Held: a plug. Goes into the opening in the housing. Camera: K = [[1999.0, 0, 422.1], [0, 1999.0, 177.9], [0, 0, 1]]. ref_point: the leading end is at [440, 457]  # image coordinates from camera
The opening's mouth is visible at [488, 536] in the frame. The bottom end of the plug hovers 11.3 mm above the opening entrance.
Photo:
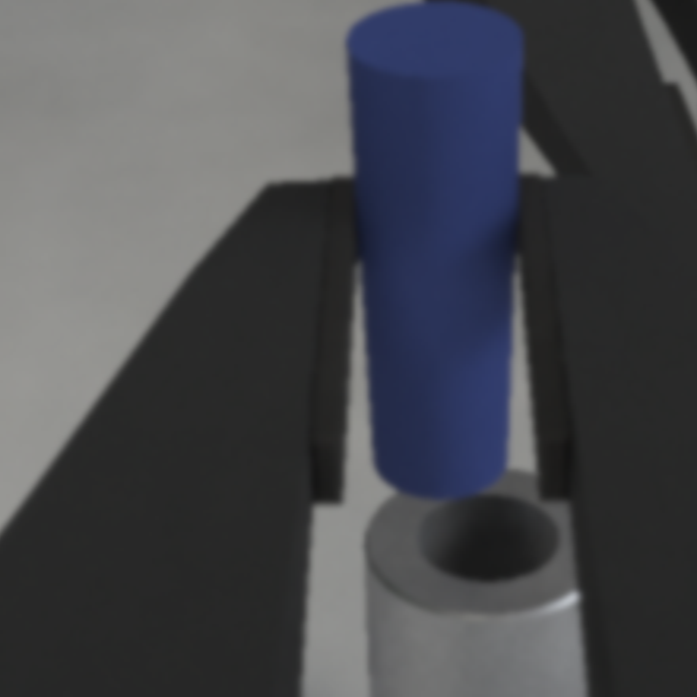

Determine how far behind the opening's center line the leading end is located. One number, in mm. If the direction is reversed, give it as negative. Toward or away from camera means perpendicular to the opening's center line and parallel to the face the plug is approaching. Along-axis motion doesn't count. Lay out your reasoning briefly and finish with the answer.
Leading end at [440, 457], opening at [488, 536]
Gap along the axis ≈ 11.3 mm
Pushed straight in, it lands at [442, 567]
Its miss has a component of 30.6 px toward the viewer
Scale that way ≈ 7.27 px/mm
Offset = 30.6 / 7.27 = 4.2 mm
Final answer: -4.2
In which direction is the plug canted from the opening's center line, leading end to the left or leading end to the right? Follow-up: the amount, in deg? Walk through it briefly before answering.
Leading end at [440, 457]
30 mm back along its center line: [435, 133]
If it were straight, that would be at [435, 126]
The difference has a component of 0.5 px to the right
At about 13.35 px/mm, that's 0.5 / 13.35 = 0.0 mm
Its back end leans asin(0.0 / 30) = 0° that way
Final answer: 0°
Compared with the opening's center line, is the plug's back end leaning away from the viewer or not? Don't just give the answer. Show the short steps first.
If it were straight, the plug would be seen about 55° from end-on
It's seen about 53° from end-on
Its back end leans 55 - 53 = 2° toward the viewer, so its leading end points away from the viewer
Final answer: No
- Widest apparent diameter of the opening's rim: 143 px
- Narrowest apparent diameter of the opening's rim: 88 px
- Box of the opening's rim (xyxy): [416, 494, 559, 582]
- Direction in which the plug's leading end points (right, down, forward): [0.02, 0.87, 0.49]
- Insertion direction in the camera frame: [0.02, 0.89, 0.45]
